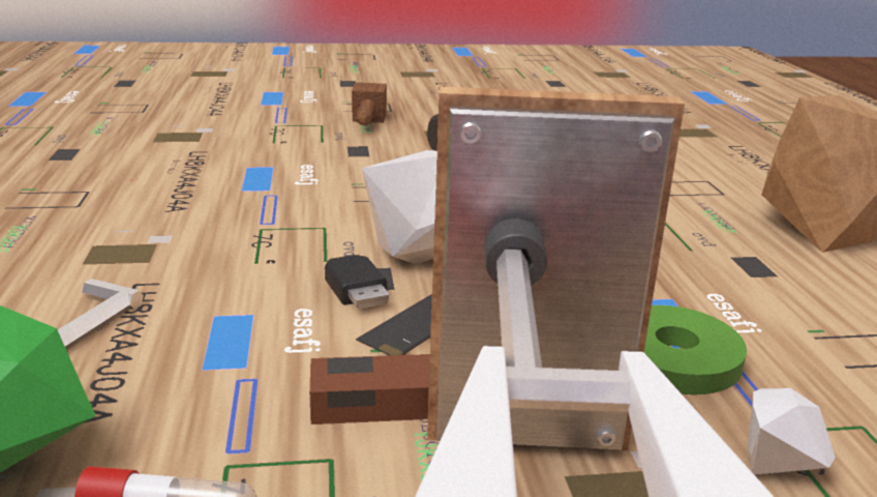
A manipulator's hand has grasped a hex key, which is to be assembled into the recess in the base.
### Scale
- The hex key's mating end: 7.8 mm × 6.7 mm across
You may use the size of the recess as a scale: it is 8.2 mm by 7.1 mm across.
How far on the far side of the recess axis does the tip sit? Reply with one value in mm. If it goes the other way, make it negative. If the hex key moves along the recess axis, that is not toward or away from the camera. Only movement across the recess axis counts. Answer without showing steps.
-1.2

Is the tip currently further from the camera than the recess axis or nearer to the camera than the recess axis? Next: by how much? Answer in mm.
1.2 mm nearer

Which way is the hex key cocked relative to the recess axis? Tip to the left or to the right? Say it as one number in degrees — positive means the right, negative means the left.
0
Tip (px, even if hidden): [511, 260]
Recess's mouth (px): [516, 262]
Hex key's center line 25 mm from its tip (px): [516, 309]
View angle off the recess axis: 26°
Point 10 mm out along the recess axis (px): [518, 280]
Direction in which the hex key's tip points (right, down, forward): [0.04, -0.42, 0.91]
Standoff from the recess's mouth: 1.2 mm
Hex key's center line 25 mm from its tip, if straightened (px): [516, 309]
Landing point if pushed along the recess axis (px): [511, 258]
